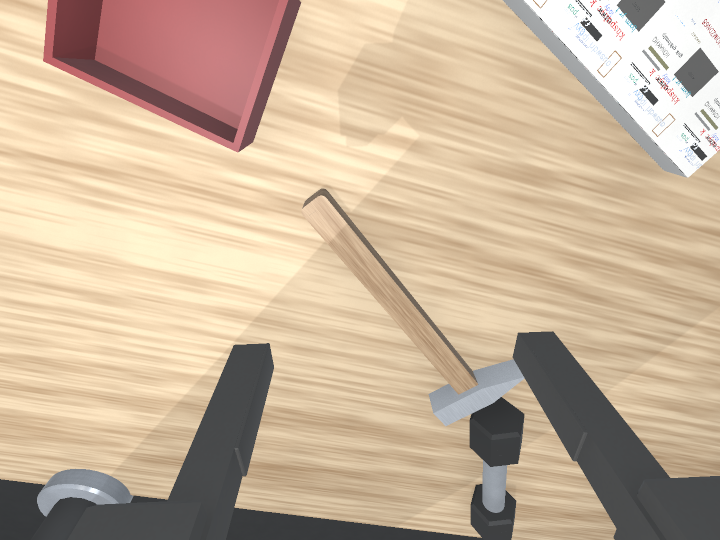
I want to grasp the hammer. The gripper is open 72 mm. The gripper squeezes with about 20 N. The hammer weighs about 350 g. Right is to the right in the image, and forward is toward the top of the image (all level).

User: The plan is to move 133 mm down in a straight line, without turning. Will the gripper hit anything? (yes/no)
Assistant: no
